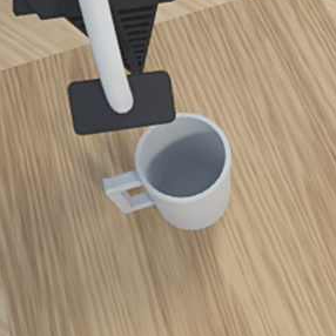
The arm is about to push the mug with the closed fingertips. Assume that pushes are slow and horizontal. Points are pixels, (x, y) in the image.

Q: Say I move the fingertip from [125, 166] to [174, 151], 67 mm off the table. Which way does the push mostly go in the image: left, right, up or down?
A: right

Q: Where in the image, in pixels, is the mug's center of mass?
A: [181, 180]

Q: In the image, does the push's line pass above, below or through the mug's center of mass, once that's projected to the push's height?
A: Above it

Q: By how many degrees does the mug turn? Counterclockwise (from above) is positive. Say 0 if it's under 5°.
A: -31
